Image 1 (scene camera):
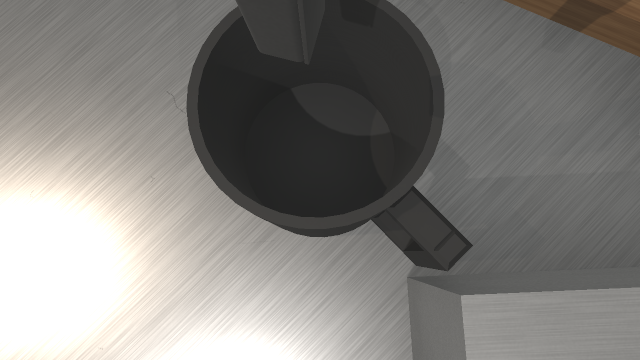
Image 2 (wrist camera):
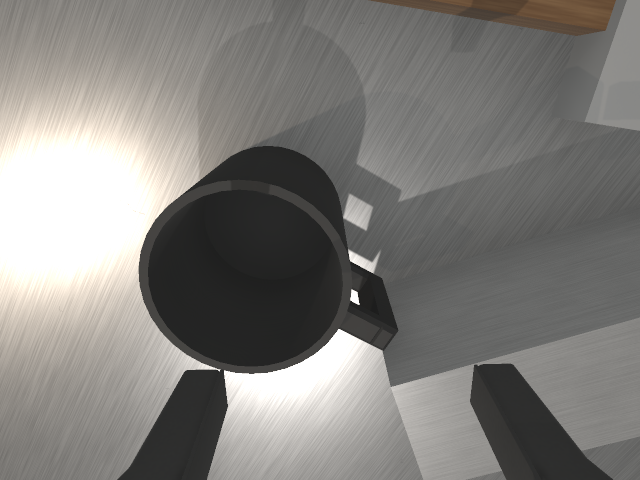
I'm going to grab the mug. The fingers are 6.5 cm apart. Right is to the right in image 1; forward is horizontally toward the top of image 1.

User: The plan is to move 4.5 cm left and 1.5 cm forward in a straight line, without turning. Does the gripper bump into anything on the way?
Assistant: No.
